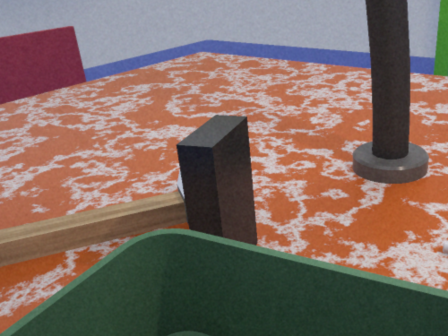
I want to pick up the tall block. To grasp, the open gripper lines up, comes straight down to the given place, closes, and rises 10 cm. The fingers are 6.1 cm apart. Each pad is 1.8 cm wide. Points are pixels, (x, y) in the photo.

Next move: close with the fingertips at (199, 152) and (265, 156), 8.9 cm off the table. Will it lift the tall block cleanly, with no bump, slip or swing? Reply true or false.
true
